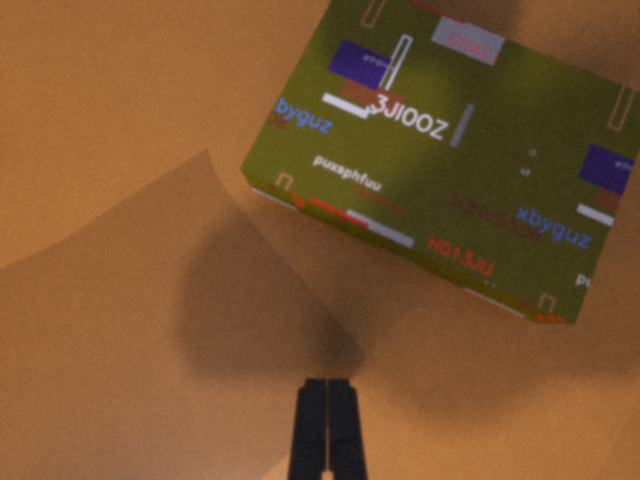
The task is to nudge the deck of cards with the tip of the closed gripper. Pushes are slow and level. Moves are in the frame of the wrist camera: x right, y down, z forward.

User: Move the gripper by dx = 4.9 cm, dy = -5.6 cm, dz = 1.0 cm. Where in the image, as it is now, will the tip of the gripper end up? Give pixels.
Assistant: [507, 173]

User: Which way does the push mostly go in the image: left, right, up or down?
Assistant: up

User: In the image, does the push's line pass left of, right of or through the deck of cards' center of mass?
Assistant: Right of it

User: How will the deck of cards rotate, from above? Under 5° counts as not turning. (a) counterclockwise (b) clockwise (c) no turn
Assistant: a

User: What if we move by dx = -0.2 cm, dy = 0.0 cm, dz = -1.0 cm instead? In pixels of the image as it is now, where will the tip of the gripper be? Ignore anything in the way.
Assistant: [320, 409]

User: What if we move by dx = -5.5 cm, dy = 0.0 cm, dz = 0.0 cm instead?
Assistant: [105, 393]

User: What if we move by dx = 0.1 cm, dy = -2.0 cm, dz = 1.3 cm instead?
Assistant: [328, 303]

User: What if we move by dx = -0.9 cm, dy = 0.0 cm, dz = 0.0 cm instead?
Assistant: [289, 393]
